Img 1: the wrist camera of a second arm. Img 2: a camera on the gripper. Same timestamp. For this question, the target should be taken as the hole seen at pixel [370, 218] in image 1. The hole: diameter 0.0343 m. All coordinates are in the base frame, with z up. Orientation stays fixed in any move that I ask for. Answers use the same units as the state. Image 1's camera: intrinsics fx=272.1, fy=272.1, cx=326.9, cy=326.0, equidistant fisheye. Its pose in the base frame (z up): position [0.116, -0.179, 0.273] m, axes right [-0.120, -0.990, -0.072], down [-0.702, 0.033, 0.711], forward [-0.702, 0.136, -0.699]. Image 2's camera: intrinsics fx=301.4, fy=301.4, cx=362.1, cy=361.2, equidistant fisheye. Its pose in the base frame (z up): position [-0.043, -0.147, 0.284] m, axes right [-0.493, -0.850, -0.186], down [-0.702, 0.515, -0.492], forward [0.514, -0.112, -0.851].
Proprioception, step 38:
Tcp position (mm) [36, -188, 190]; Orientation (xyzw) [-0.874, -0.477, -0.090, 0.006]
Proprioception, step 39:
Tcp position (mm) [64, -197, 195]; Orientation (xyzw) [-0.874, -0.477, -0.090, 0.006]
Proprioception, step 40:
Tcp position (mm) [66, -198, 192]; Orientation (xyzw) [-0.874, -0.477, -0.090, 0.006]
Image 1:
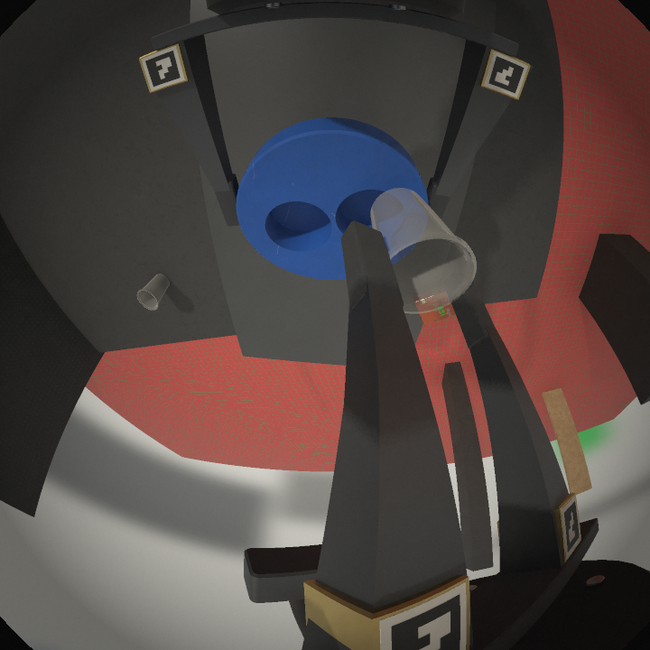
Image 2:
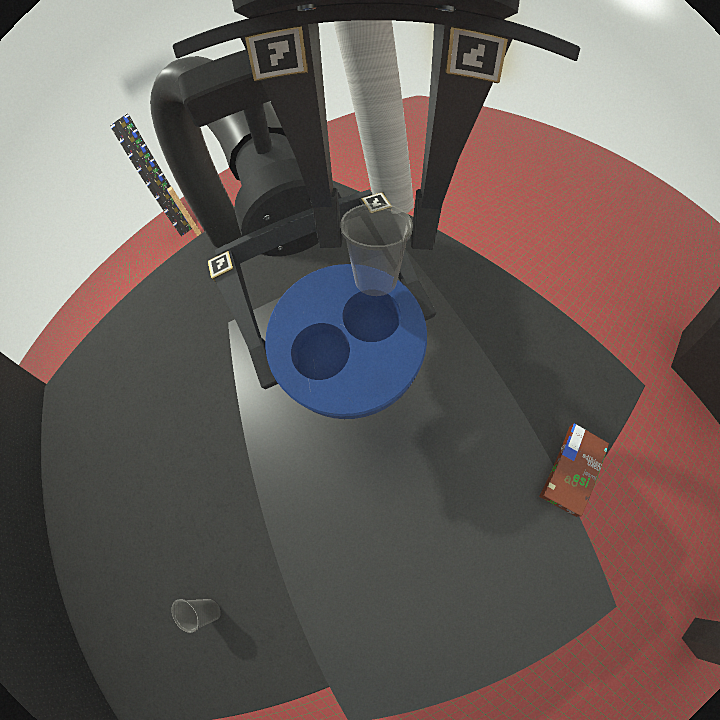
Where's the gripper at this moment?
[66, -198, 192]
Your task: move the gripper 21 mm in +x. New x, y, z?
[87, -198, 192]
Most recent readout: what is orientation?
[-0.874, -0.477, -0.090, 0.006]
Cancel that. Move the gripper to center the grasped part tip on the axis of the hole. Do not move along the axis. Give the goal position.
[54, -187, 189]
